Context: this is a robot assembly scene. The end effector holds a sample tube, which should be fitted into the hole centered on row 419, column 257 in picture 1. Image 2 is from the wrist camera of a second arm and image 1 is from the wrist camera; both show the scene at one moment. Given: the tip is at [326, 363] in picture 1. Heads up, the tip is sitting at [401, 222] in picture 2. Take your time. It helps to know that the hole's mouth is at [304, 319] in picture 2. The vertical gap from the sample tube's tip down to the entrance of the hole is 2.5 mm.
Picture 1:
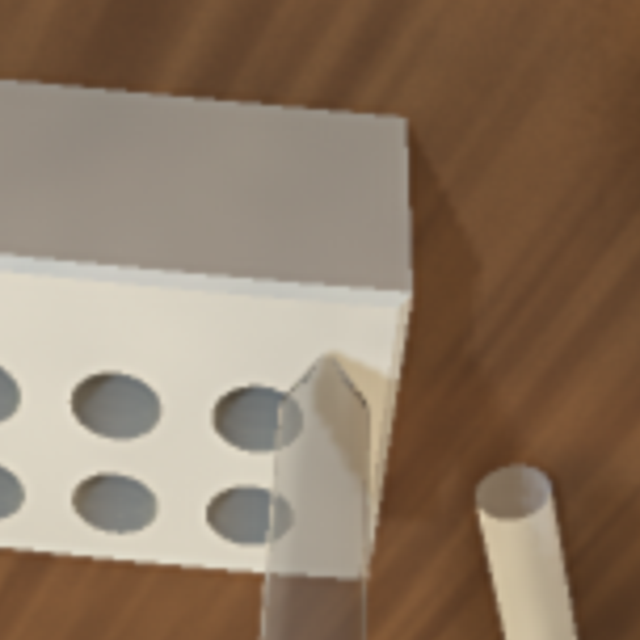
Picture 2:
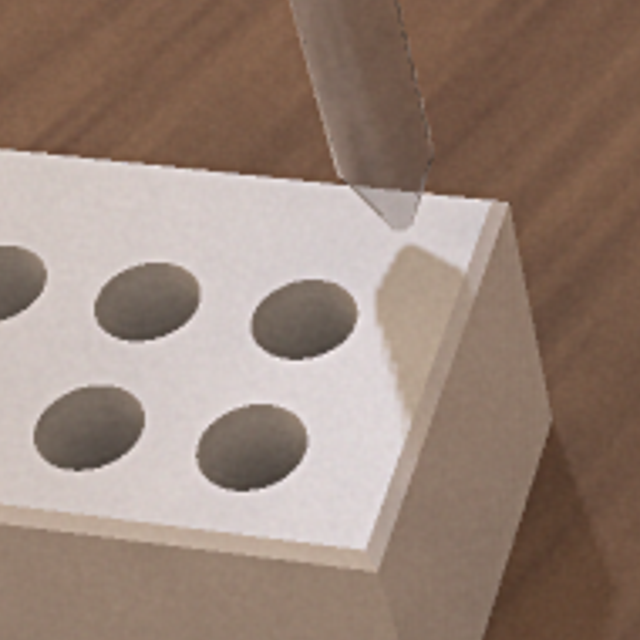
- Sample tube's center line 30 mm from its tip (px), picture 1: [316, 561]
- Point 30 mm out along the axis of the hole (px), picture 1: [244, 620]
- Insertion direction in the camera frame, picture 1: [-0.04, -0.51, 0.86]
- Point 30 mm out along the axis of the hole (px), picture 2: [233, 91]
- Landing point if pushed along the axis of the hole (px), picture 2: [405, 240]
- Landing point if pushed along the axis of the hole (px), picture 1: [327, 348]

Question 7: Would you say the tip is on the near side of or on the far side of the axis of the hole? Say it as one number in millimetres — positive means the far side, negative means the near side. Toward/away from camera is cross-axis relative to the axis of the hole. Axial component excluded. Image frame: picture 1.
-11.4

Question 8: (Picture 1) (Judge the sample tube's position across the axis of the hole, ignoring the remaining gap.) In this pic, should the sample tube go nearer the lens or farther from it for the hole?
Farther

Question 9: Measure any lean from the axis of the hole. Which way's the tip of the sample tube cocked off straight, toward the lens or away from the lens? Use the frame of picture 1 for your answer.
Away

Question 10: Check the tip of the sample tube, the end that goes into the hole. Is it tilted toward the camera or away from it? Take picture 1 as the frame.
Away from it
